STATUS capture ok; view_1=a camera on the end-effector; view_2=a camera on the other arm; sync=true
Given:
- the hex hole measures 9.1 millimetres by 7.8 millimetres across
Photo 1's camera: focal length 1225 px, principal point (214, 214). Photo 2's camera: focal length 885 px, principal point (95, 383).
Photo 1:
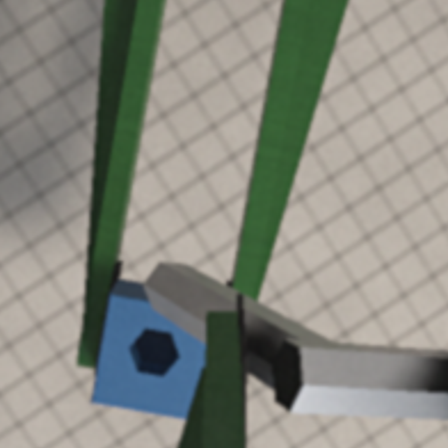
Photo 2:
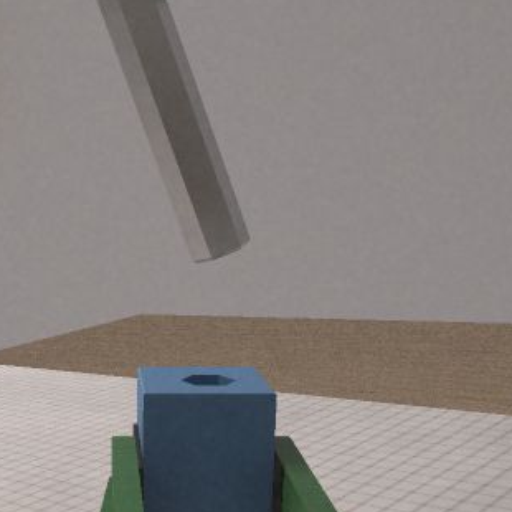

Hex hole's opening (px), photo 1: (154, 352)
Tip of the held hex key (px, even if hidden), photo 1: (168, 285)
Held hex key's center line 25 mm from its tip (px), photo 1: (228, 321)
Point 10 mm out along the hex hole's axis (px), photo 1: (151, 363)
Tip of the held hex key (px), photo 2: (222, 253)
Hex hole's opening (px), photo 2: (208, 380)
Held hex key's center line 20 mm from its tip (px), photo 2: (172, 114)
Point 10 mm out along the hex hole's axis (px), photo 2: (210, 318)
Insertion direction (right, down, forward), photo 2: [0.00, 0.97, 0.23]
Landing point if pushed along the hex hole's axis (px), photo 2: (217, 403)
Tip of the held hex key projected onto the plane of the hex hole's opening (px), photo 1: (172, 269)
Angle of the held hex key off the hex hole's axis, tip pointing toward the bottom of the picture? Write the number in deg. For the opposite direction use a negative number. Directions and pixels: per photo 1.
-4
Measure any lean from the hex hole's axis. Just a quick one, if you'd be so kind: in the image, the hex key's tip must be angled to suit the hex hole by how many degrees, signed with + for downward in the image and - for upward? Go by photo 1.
+4°
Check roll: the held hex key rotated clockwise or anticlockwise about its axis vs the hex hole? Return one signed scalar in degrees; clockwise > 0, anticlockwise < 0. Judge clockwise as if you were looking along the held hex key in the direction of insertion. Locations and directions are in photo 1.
-2
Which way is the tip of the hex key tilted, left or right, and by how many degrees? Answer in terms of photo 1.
Left, 21 degrees
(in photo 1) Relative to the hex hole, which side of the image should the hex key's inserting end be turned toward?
Right
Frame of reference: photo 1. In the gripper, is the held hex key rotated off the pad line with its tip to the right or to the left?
Left
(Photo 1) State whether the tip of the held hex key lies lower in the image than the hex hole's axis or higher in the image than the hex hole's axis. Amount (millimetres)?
14.4 mm higher
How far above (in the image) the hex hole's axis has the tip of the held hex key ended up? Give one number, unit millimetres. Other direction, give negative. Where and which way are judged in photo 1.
14.4
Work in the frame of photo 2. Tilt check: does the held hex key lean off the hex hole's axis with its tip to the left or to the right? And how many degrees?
21° right
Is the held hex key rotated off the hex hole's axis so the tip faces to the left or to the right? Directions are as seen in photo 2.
Right
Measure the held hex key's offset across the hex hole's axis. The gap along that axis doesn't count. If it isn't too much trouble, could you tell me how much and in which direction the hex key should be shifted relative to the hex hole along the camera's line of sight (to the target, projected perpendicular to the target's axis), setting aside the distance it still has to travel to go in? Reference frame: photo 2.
14.6 mm away from the camera
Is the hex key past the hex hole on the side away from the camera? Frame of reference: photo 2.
No
